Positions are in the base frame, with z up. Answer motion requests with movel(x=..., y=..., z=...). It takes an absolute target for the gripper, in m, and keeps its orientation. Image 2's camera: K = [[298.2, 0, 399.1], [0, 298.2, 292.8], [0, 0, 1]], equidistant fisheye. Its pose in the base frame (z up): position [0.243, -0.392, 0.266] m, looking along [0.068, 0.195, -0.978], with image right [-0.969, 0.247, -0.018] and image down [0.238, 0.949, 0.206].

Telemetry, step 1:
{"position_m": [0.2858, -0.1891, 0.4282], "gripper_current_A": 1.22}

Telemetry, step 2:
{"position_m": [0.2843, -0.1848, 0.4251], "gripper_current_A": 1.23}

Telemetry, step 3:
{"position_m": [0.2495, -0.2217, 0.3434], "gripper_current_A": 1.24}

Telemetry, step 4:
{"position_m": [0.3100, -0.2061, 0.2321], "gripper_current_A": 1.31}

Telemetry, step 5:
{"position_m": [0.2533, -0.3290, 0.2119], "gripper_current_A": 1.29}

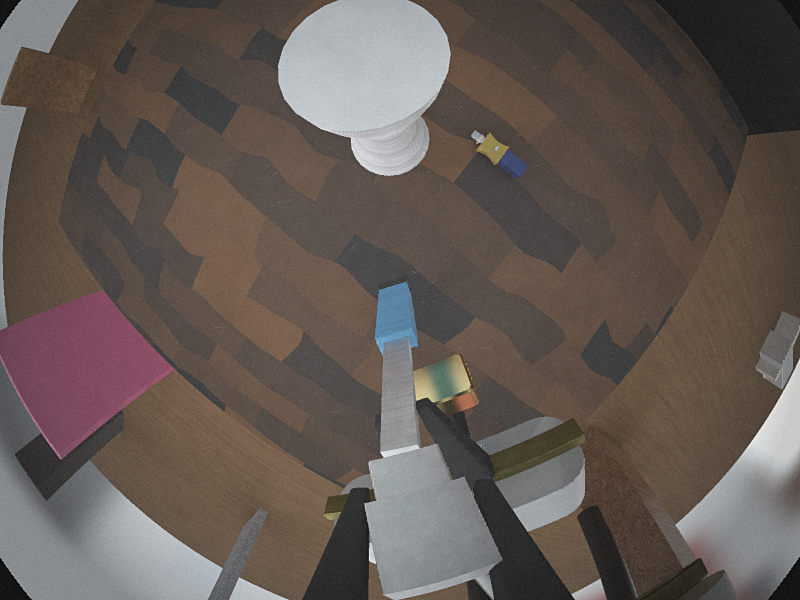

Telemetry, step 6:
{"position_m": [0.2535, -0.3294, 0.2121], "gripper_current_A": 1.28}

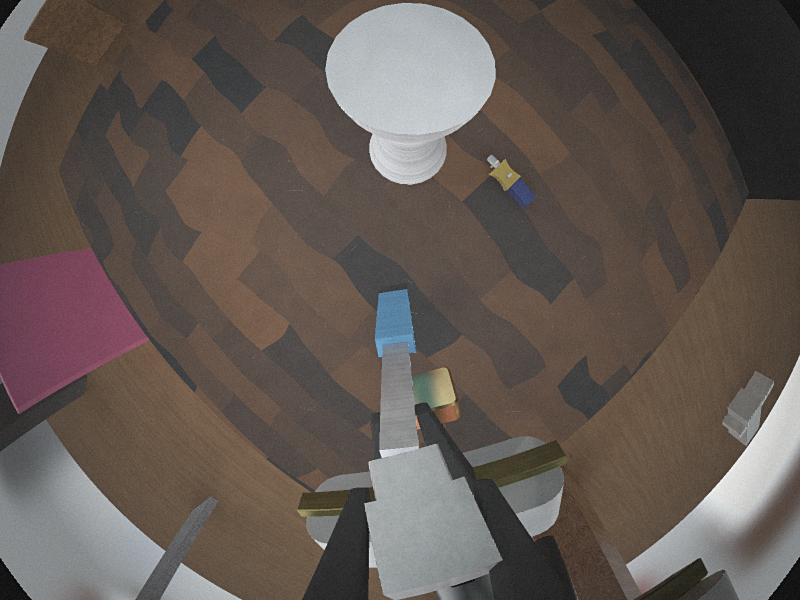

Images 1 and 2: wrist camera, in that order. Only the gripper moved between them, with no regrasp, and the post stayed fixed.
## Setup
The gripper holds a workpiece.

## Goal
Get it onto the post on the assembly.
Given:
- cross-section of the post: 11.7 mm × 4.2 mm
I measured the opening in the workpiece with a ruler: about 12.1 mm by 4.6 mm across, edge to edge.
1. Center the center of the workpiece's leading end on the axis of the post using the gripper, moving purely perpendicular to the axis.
movel(x=0.2555, y=-0.3280, z=0.2118)
